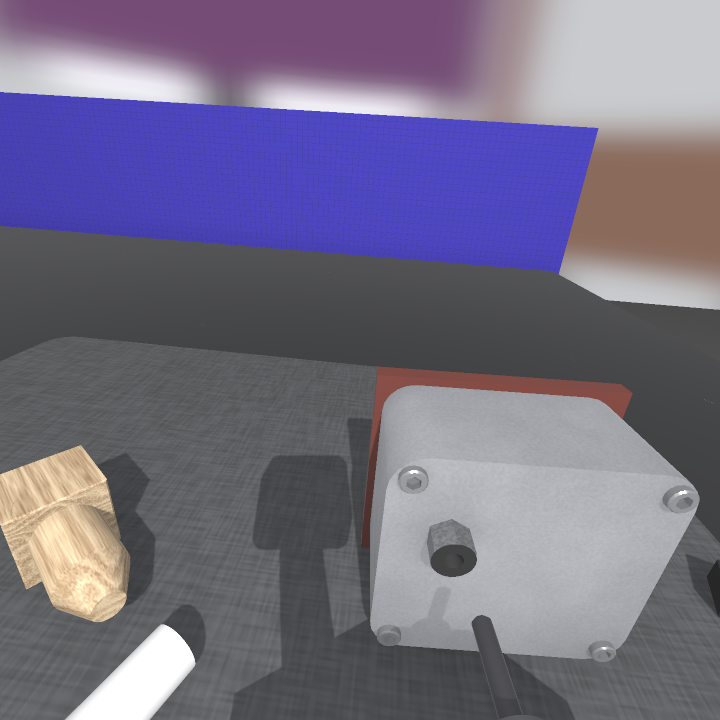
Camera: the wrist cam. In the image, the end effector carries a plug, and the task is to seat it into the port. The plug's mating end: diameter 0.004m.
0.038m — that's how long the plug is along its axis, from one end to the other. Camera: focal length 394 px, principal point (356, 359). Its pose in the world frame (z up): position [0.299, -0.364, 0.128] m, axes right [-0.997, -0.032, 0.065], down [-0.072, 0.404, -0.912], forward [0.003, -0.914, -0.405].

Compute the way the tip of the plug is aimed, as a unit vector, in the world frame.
[0.05, -1.00, -0.02]
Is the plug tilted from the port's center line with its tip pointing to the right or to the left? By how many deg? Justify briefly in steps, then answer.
Tip at (480, 619)
10 mm back along its center line: (498, 676)
If it were straight, that would be at (495, 677)
The difference has a component of 3.0 px to the right
At about 5.79 px/mm, that's 3.0 / 5.79 = 0.5 mm
Its rear end leans asin(0.5 / 10) = 3° that way, so its tip points to the left
Final answer: 3° left
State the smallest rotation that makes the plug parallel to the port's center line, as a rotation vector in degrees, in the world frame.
[-1, 0, -3]
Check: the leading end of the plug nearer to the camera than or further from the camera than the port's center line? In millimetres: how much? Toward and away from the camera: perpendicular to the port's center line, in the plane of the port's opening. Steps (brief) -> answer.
Tip at (480, 619), port at (453, 560)
Gap along the axis ≈ 10.9 mm
Pushed straight in, it lands at (468, 570)
Its miss has a component of 12.1 px further from the camera
Scale that way ≈ 3.16 px/mm
Offset = 12.1 / 3.16 = 3.8 mm
Final answer: 3.8 mm further
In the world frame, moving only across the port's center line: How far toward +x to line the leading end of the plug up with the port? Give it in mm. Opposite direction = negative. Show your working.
Move to the right ≈ -2.6 mm, along [-0.95, 0.00, 0.33]
Move further from the camera ≈ -3.8 mm, along [-0.33, 0.00, -0.95]
x: -2.6 × -0.95 + -3.8 × -0.33 = 3.7 mm
Final answer: +3.7
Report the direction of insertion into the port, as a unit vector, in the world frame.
[0.00, -1.00, 0.00]
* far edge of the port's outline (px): (455, 567)
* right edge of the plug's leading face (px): (487, 618)
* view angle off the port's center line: 52°
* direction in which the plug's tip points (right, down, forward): [-0.02, -0.39, 0.92]
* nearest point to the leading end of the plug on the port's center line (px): (464, 609)
